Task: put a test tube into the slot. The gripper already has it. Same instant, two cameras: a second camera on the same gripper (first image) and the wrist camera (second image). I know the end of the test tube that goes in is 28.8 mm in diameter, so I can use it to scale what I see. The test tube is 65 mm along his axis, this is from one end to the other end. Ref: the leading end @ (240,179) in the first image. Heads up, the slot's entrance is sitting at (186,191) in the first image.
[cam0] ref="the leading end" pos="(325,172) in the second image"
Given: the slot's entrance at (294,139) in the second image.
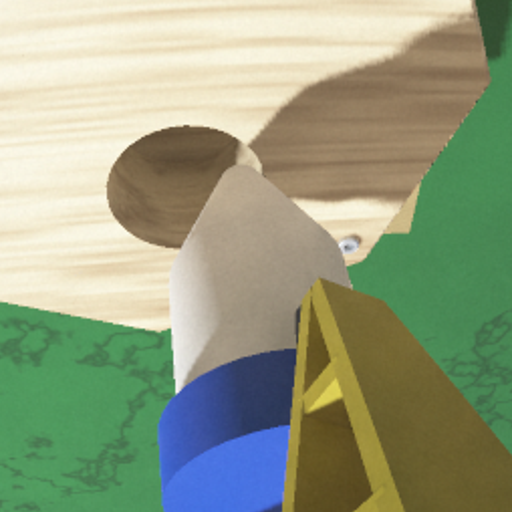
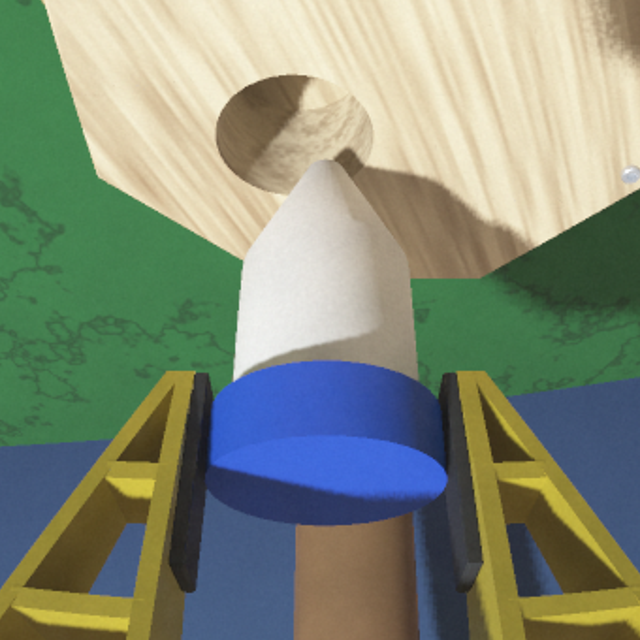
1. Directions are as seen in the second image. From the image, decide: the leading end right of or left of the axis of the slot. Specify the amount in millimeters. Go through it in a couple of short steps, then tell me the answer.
Leading end at (325,172), slot at (294,139)
Gap along the axis ≈ 0.2 mm
Pushed straight in, it lands at (325,172)
Its miss has a component of 32.2 px right
Scale that way ≈ 5.18 px/mm
Offset = 32.2 / 5.18 = 6.2 mm
Answer: right, 6.2 mm
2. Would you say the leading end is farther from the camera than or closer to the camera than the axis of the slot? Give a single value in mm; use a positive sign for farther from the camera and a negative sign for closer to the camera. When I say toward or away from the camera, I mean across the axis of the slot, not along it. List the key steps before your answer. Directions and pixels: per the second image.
The second image: leading end at (325,172), slot at (294,139)
The first image: leading end at (240,179), slot at (186,191)
Let g be the gap along the axis, d the offset away from the second image's camera, and s the offset to the right in the second image
s ≈ 6.2 mm
In the second image it looks 6.3 mm out along the axis: 0.64 g + 0.77 d - 0.03 s = 6.3
In the first image it looks 10.3 mm across the axis (right is positive): 0.89 d + 0.45 s = 10.3
Solving: g = 0.0 mm, d = 8.4 mm
Answer: +8.4
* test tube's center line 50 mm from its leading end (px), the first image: (278,401)
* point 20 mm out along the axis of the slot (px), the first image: (192,266)
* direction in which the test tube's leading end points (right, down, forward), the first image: [-0.13, -0.75, 0.65]
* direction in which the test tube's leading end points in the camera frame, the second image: [0.00, -0.81, 0.59]
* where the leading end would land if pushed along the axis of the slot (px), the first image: (240,179)
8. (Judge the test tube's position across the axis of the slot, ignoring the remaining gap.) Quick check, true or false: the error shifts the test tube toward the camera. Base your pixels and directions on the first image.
True
